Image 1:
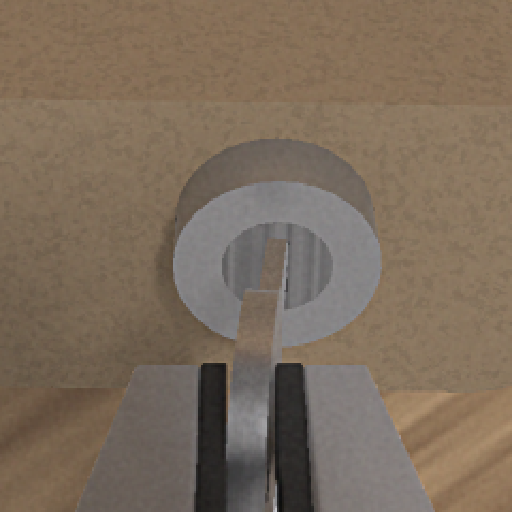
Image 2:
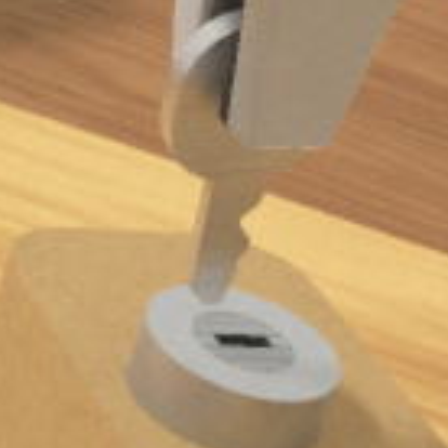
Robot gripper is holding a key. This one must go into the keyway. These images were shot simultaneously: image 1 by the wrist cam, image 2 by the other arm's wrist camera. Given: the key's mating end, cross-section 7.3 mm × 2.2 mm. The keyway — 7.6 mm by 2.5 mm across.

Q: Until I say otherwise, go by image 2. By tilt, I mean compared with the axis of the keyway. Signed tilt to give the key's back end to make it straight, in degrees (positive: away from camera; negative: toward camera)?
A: +11°
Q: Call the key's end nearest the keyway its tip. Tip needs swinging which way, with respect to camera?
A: Toward the camera.
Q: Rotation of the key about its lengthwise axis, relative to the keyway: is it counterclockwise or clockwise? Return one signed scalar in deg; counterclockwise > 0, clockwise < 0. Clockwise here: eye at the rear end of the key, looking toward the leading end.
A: +1
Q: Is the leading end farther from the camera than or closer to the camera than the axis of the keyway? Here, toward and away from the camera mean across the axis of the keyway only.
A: Closer
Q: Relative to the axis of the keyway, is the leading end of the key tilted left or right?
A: Right
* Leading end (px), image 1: (278, 254)
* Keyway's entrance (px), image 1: (277, 266)
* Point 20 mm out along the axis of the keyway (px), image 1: (283, 399)
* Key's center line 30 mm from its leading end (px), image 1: (255, 428)
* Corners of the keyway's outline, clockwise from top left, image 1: (267, 241), (288, 241), (286, 292), (265, 291)
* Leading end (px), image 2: (209, 299)
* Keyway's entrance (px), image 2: (243, 341)
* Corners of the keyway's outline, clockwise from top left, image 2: (211, 334), (265, 336), (274, 347), (220, 346)
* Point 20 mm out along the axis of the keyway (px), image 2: (293, 197)
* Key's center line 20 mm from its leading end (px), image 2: (239, 162)
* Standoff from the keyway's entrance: 5.8 mm
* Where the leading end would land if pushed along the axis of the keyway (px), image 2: (195, 340)
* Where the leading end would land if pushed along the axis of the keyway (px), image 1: (276, 220)
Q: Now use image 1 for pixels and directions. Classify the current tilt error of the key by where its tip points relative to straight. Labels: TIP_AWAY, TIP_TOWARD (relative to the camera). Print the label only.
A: TIP_AWAY
